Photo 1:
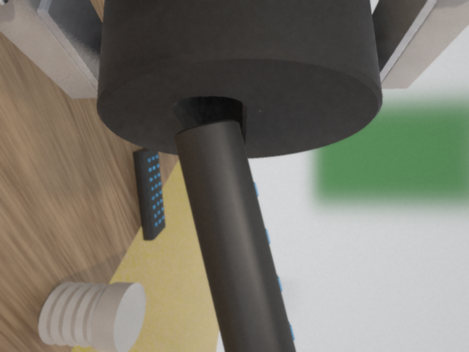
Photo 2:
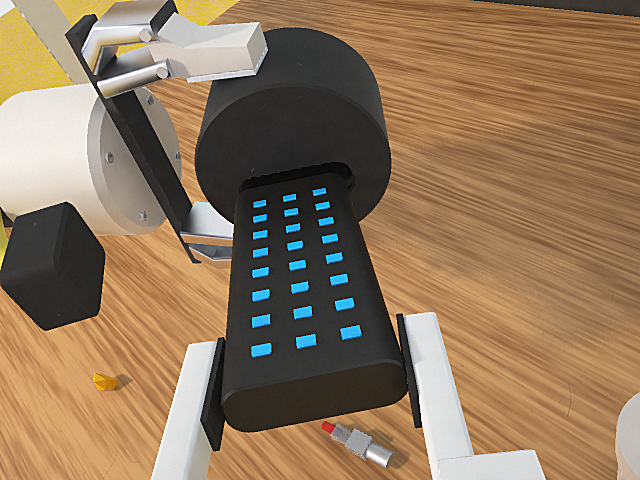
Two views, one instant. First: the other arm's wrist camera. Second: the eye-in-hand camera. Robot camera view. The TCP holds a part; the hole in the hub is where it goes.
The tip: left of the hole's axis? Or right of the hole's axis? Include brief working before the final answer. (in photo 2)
Tip at (291, 197), hole at (296, 187)
Gap along the axis ≈ 3.9 mm
Pushed straight in, it lands at (291, 191)
Its miss has a component of 4.9 px left
Scale that way ≈ 2.38 px/mm
Offset = 4.9 / 2.38 = 2.1 mm
Answer: Left
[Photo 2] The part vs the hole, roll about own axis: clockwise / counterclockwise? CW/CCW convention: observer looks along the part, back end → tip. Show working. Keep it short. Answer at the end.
Across its tip, its midline runs from (238, 208) to (344, 187)
Matched to the hole, that would run from (239, 211) to (344, 183)
So it's rolled about 4° clockwise
Answer: Clockwise
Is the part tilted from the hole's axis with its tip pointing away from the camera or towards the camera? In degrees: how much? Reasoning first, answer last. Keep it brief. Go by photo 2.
Tip at (291, 197)
50 mm back along its center line: (299, 261)
If it were straight, that would be at (288, 288)
The difference has a component of 23.6 px towards the camera
At about 1.94 px/mm, that's 23.6 / 1.94 = 12.2 mm
Its back end leans asin(12.2 / 50) = 14° that way, so its tip points away from the camera
Answer: 14° away
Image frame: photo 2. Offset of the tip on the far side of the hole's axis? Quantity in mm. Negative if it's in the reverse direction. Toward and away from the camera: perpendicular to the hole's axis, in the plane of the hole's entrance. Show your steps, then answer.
Photo 2: tip at (291, 197), hole at (296, 187)
Photo 1: tip at (209, 141), hole at (216, 131)
Let g be the gap along the axis, d the offset away from photo 2's camera, and s the offset to the right in photo 2
s ≈ -2.1 mm
In photo 2 it looks 4.5 mm out along the axis: 0.63 g + 0.78 d + 0.01 s = 4.5
In photo 1 it looks 2.9 mm out along the axis: 0.95 g - 0.06 d + 0.32 s = 2.9
Solving: g = 3.9 mm, d = 2.6 mm
Answer: 2.6
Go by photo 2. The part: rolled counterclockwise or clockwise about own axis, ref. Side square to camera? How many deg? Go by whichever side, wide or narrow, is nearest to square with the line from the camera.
5° counterclockwise
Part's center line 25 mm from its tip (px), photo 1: (228, 222)
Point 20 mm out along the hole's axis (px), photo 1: (216, 195)
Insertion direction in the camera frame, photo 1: [-0.02, -0.98, 0.18]
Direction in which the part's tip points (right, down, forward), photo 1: [-0.24, -0.97, 0.05]
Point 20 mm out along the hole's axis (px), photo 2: (296, 219)
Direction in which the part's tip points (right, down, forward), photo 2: [-0.09, -0.50, 0.86]
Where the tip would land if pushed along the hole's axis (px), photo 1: (209, 129)
